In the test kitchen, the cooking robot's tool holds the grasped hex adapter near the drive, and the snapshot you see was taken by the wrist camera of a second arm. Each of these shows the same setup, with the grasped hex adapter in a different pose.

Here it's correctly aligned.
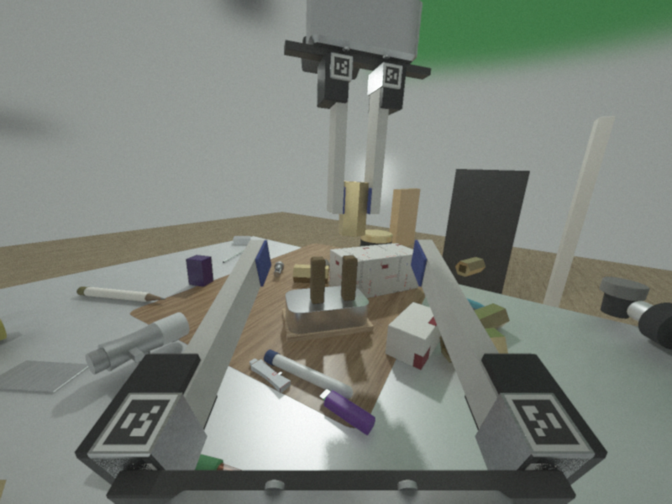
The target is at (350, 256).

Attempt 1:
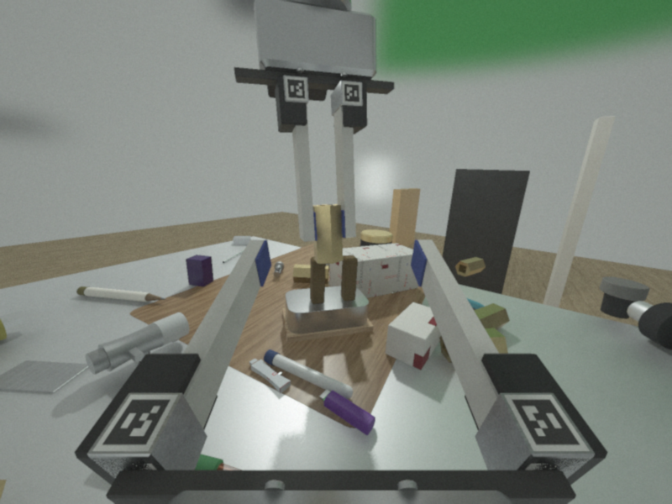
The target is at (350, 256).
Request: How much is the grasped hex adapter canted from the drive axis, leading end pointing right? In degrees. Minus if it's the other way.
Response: 5

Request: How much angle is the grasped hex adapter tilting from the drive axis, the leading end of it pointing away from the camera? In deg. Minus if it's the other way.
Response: -4
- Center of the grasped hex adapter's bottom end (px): (328, 260)
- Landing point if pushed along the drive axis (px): (328, 263)

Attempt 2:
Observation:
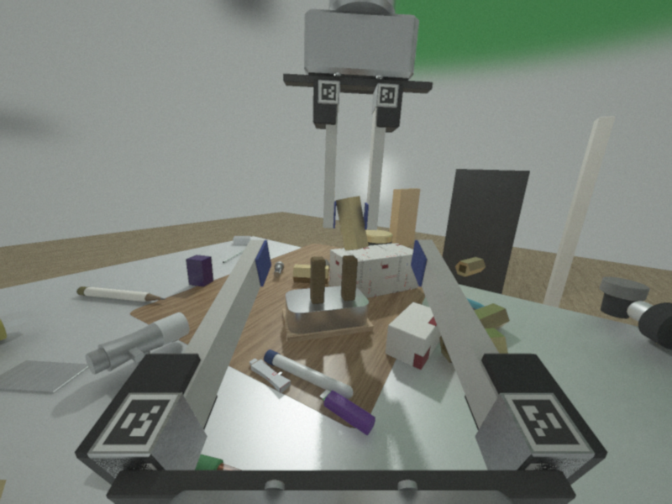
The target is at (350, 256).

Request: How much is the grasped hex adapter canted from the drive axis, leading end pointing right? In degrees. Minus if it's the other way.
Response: 14

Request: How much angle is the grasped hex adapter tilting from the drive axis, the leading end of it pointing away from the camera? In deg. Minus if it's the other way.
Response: -6
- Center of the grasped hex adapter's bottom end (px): (356, 247)
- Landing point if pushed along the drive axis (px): (355, 256)

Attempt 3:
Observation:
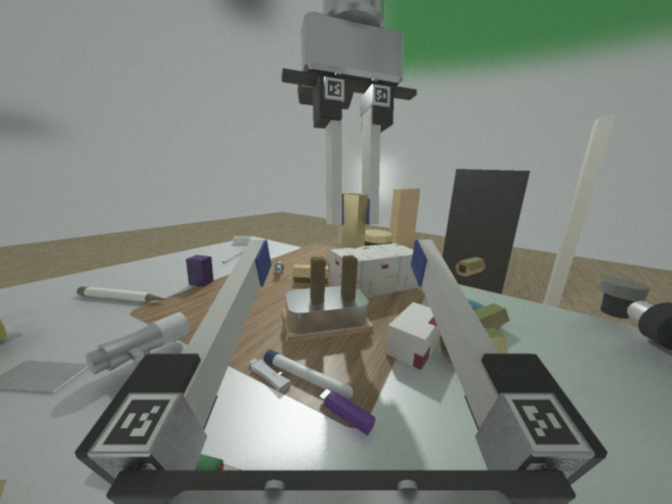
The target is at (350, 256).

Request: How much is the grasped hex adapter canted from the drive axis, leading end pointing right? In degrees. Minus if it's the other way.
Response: 0

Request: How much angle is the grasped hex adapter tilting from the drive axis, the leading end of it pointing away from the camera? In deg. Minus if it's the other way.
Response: 0
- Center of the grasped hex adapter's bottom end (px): (350, 244)
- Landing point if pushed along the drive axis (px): (350, 256)

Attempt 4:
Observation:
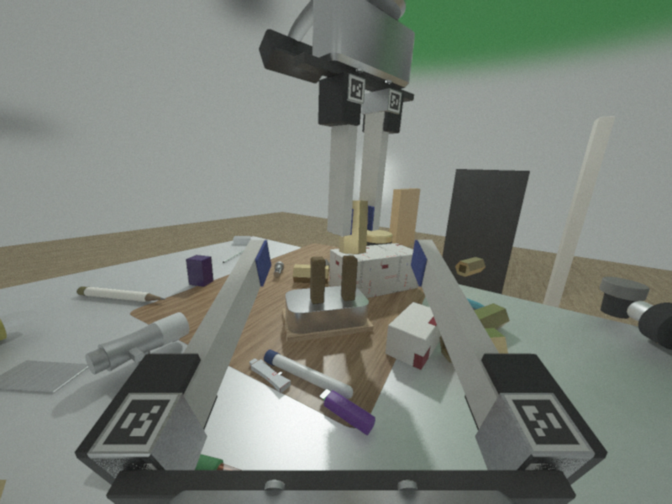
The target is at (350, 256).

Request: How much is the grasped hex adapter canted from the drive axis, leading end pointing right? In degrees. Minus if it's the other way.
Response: 2

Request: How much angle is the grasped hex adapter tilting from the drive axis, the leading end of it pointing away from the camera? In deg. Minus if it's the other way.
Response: -8
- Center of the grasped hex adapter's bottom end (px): (352, 252)
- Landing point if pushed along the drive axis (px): (352, 258)

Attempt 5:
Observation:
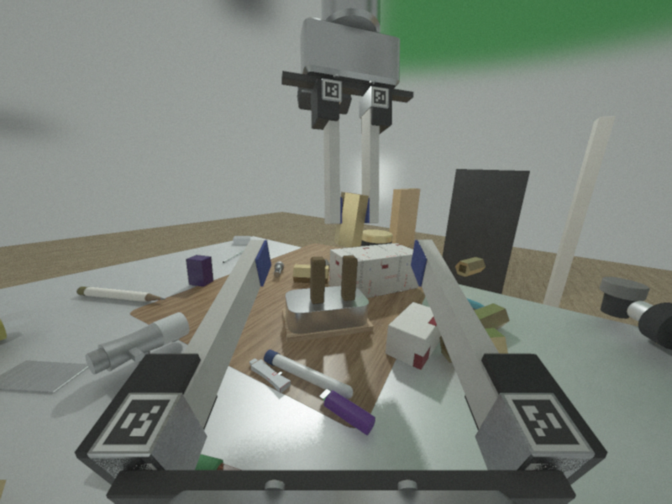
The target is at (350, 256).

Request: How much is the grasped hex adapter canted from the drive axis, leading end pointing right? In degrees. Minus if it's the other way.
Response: -5

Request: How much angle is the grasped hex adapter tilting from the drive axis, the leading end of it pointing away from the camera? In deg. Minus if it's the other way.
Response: -2
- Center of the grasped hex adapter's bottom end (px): (347, 244)
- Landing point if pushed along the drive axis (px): (346, 256)
